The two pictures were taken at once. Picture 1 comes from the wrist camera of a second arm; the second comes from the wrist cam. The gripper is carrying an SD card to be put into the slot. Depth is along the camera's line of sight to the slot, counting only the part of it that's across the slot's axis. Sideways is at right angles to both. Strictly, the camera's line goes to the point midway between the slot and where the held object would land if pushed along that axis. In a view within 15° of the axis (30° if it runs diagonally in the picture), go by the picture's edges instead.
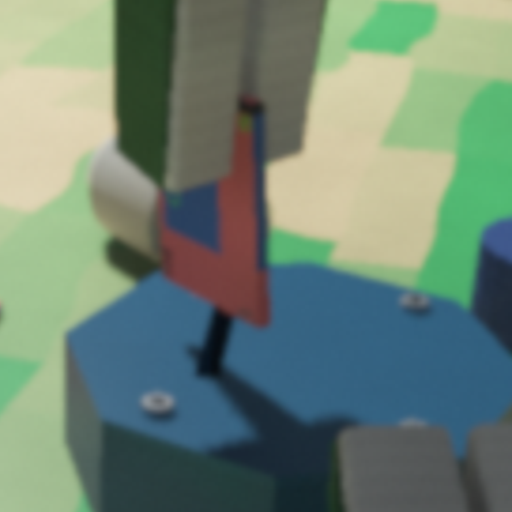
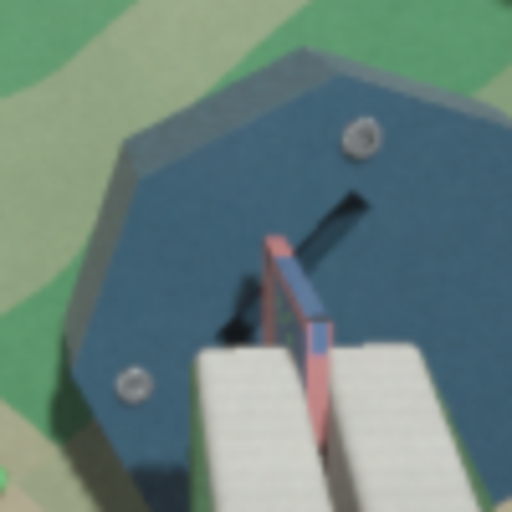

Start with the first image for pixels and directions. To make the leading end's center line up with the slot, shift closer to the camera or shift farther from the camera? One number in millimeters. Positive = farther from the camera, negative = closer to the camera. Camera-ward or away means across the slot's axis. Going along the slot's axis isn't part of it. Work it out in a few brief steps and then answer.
The first image: leading end at (214, 301), slot at (216, 338)
The second image: leading end at (272, 335), slot at (290, 274)
Let g be the gap along the axis, d the offset away from the first image's camera, and s the offset to the right in the first image
s ≈ -0.6 mm
In the first image it looks 5.4 mm out along the axis: 0.89 g + 0.45 d = 5.4
In the second image it looks -5.6 mm across the axis (right is positive): 0.93 d + 0.36 s = -5.6
Solving: g = 9.0 mm, d = -5.8 mm
=> 5.8

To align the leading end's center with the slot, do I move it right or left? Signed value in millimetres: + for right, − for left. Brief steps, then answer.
Leading end at (214, 301), slot at (216, 338)
Gap along the axis ≈ 8.9 mm
Pushed straight in, it lands at (211, 356)
Its miss has a component of 4.3 px left
Scale that way ≈ 6.7 px/mm
Offset = 4.3 / 6.7 = 0.6 mm
=> 0.6

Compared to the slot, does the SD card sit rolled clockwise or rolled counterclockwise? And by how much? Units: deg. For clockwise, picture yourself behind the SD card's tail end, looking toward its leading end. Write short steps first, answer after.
Across its leading end, its midline runs from (208, 303) to (220, 299)
Matched to the slot, that would run from (207, 301) to (222, 301)
So it's rolled about 42° counterclockwise
=> counterclockwise, 42°

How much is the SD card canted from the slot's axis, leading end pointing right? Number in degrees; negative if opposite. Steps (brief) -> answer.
Leading end at (214, 301)
10 mm back along its center line: (211, 236)
If it were straight, that would be at (218, 237)
The difference has a component of 7.0 px left
At about 7.08 px/mm, that's 7.0 / 7.08 = 1.0 mm
Its tail end leans asin(1.0 / 10) = 6° that way, so its leading end points right
=> 6
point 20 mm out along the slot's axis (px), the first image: (224, 214)
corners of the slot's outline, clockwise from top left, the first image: (214, 301), (238, 304), (219, 379), (193, 377)
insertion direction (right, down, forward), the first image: [-0.04, 0.86, 0.51]
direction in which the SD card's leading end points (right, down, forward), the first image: [0.06, 0.87, 0.49]
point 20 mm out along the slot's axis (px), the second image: (329, 335)
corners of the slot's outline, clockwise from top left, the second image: (351, 188), (373, 207), (231, 357), (210, 340)
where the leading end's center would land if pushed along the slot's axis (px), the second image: (257, 308)
